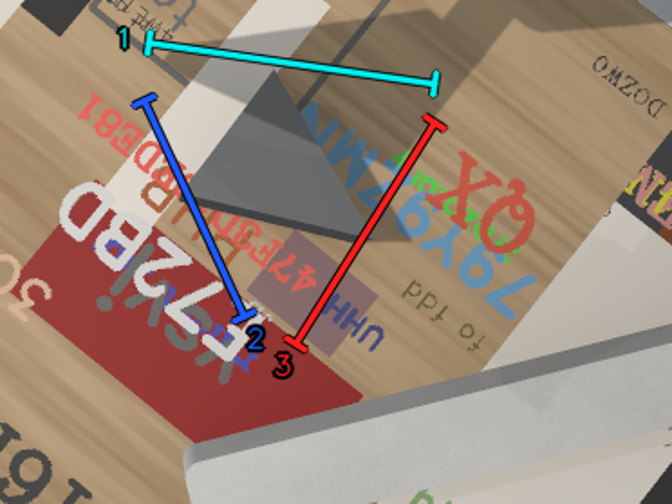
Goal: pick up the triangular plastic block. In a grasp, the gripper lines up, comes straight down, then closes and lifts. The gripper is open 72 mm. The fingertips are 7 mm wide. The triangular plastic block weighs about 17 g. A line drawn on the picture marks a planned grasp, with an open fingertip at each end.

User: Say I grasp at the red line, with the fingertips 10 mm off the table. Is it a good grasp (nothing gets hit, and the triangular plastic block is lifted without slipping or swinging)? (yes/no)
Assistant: yes
